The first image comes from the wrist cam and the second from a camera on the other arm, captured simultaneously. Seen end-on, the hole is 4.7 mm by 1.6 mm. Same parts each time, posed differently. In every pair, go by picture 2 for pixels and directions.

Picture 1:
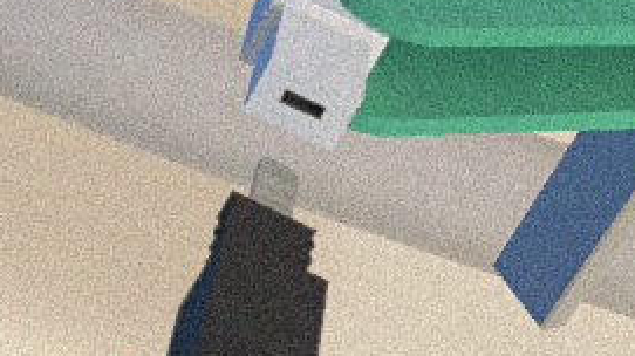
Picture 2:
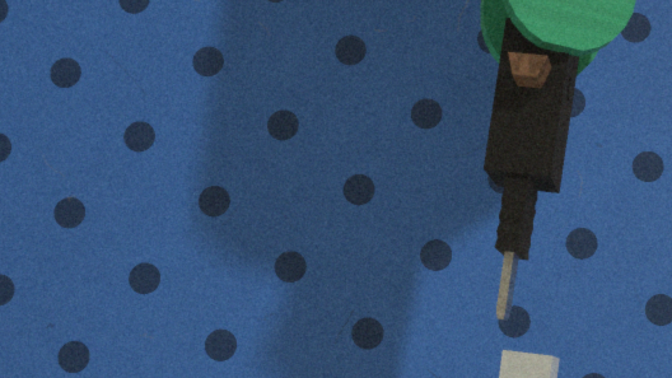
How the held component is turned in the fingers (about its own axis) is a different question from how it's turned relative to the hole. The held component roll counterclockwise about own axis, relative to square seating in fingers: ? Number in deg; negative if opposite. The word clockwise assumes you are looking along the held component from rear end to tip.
-23.4
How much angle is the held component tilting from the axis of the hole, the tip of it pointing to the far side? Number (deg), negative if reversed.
-0.1
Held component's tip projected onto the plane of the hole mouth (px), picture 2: (498, 350)

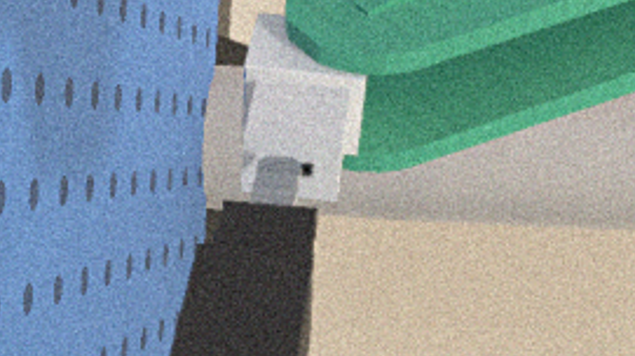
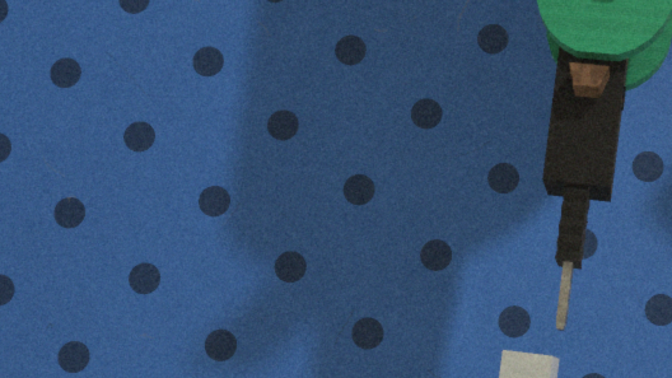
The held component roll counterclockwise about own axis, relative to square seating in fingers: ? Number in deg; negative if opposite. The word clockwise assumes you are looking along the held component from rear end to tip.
+2.1
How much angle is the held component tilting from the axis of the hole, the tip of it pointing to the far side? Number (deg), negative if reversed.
0.0
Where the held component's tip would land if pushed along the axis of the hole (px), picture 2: (556, 357)

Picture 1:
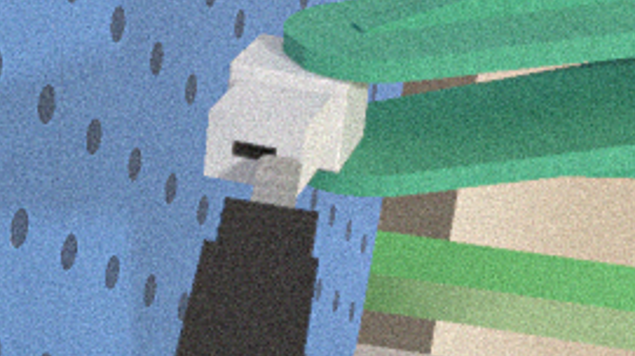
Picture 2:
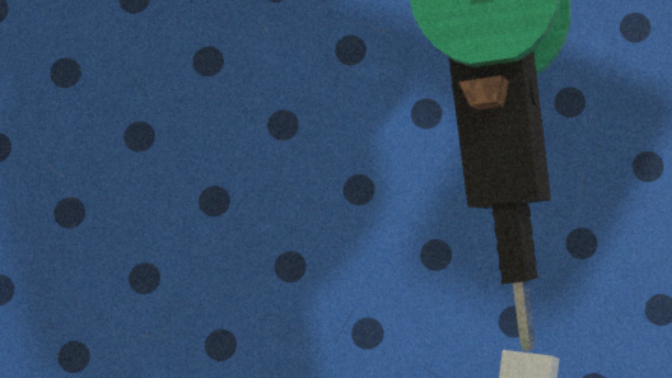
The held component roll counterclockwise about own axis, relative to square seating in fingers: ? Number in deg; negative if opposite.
-3.5
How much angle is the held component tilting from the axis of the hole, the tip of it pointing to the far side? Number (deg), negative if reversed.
+8.8
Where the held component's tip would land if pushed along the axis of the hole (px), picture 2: (528, 353)

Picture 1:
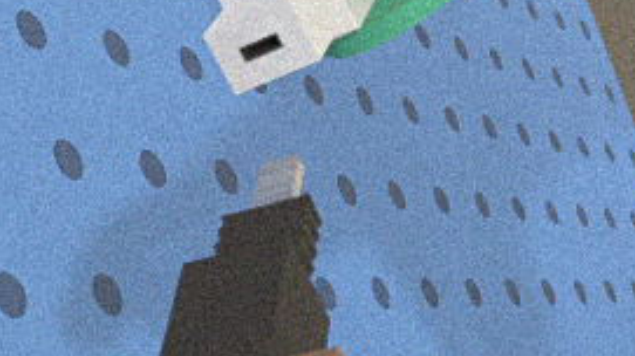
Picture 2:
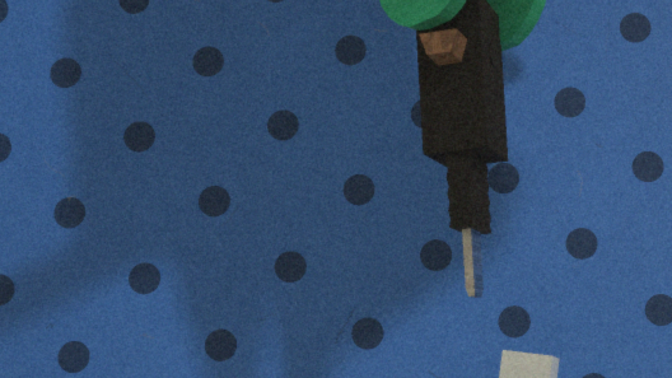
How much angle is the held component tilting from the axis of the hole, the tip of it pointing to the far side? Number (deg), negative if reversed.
+0.6
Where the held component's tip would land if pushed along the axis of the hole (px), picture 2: (468, 346)

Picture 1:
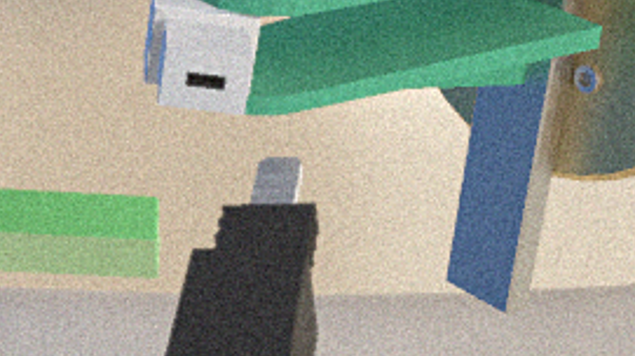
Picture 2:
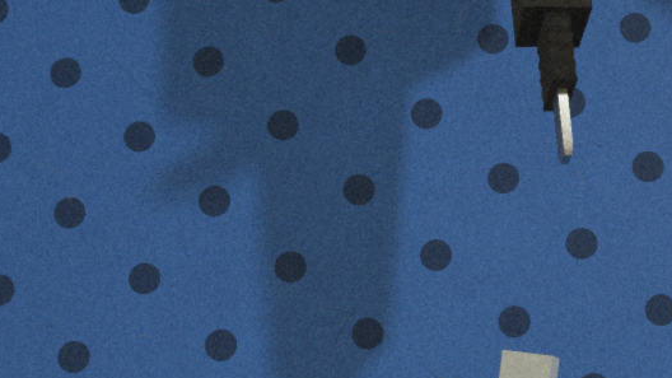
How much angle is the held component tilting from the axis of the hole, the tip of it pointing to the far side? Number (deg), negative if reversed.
-10.8
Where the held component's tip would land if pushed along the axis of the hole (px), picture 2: (541, 354)
